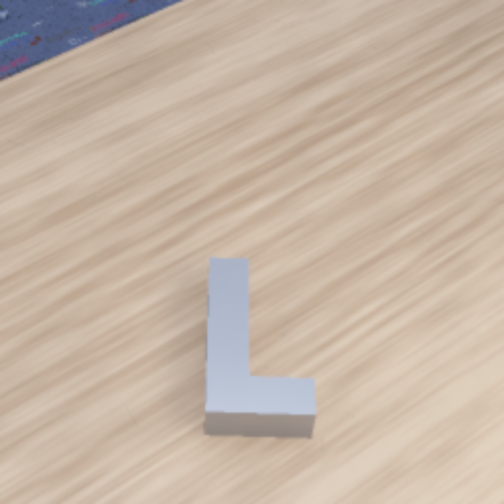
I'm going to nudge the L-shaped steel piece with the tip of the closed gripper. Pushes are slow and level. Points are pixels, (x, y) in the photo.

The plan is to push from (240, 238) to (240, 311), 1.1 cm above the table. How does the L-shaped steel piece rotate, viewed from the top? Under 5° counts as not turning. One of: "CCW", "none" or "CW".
none

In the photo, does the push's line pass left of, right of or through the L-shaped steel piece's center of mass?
Through it

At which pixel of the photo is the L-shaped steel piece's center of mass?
(240, 358)

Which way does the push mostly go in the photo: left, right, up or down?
down
